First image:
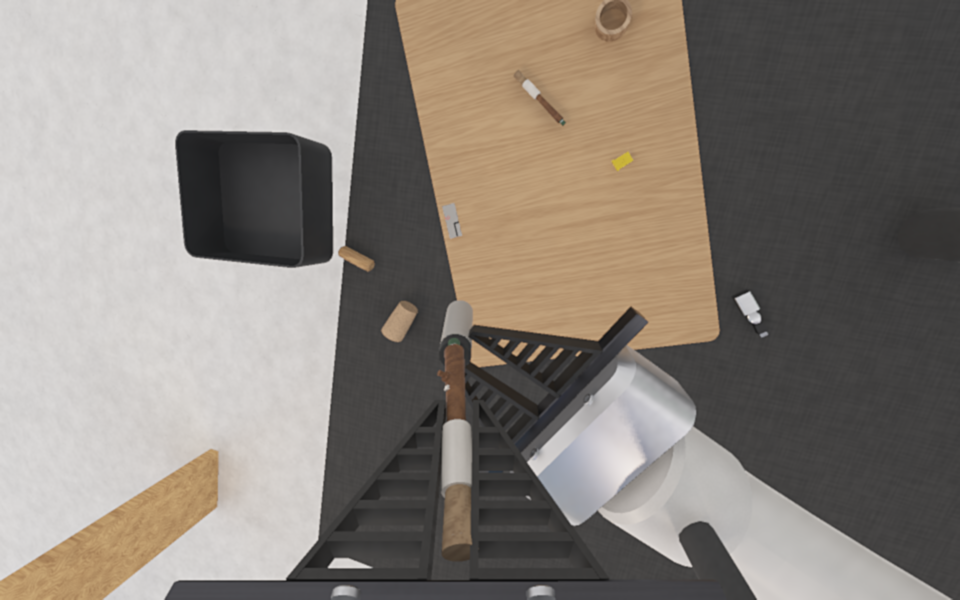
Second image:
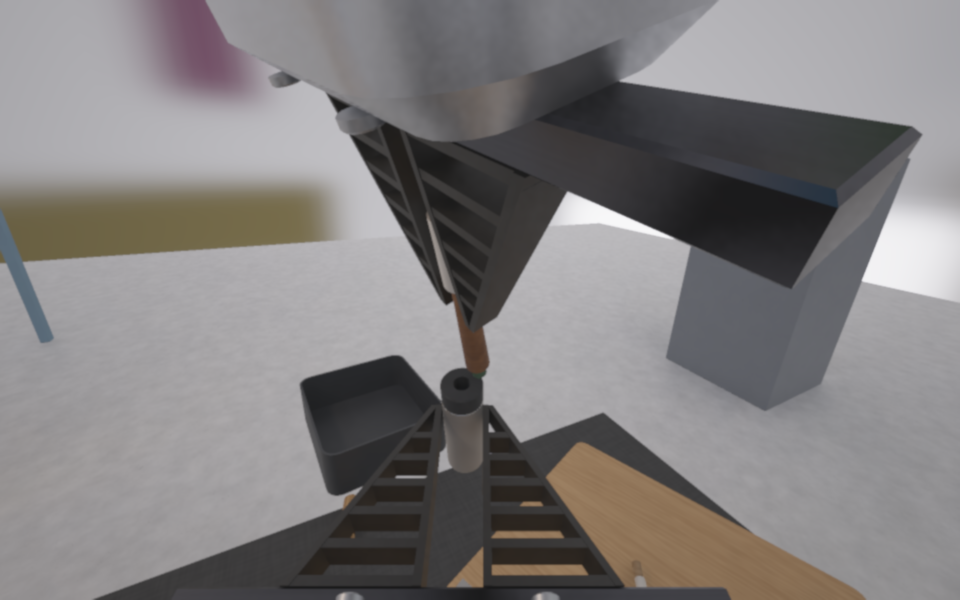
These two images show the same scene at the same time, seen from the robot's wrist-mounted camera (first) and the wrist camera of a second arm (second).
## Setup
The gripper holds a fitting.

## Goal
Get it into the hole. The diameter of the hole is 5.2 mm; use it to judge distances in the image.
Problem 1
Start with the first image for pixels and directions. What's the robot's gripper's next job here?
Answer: Tilt the fitting's rear end 5.7 deg left and 9.3 deg closer to the camera, pivoting on its tip. Move the fitting 0.1 cm right and 0.6 cm farther from the camera. Then guide it straight in.
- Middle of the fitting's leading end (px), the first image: (454, 342)
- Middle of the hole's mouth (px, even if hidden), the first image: (454, 356)
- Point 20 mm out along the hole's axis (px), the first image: (451, 387)
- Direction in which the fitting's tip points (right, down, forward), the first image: [-0.08, -0.53, 0.85]
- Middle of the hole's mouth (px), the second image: (461, 383)
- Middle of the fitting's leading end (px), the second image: (479, 372)
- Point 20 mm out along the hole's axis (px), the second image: (459, 334)
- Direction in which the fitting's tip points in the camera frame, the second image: [0.10, 0.68, 0.73]
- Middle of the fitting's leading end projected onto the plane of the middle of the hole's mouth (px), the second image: (479, 373)
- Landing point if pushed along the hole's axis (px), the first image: (454, 341)

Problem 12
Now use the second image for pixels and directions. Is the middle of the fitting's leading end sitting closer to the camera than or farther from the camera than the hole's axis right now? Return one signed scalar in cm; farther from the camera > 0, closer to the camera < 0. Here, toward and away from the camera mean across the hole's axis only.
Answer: 0.4

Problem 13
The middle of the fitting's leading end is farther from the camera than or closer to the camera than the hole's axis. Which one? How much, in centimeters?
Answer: Farther, 0.4 cm
